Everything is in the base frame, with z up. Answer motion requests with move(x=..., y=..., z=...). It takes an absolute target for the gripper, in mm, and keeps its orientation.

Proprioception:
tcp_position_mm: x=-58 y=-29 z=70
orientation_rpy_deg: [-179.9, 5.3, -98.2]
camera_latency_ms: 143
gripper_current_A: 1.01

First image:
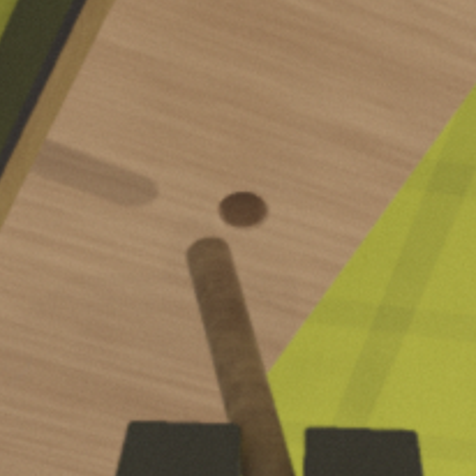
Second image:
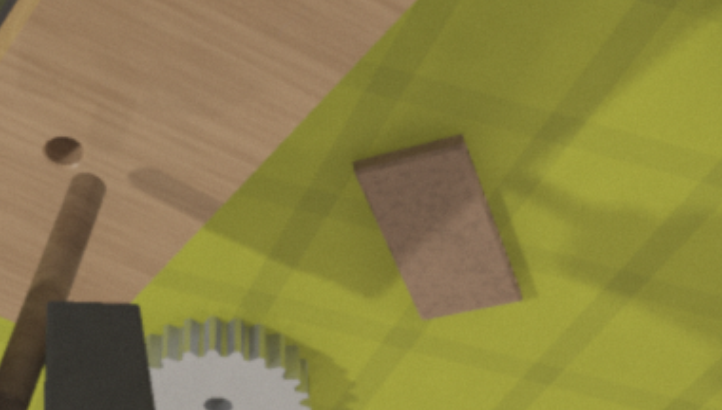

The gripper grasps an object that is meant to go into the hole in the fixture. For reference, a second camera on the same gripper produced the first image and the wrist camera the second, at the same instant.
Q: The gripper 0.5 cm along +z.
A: move(x=-58, y=-29, z=75)
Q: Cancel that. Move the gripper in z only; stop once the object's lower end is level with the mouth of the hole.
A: move(x=-58, y=-29, z=65)
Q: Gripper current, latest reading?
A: 1.01 A
